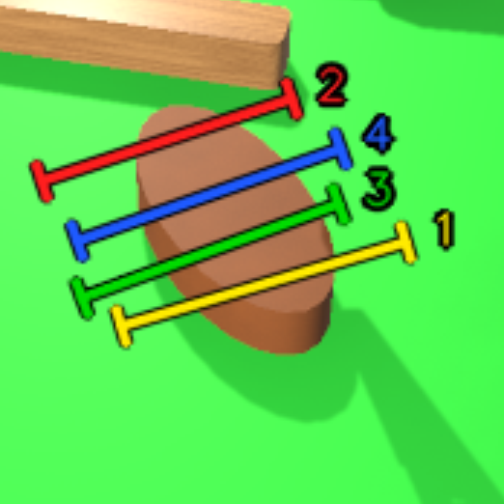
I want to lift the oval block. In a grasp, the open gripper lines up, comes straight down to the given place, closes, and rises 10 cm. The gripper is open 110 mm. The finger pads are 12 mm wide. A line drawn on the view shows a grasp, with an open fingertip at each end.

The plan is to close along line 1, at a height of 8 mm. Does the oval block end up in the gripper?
Yes.
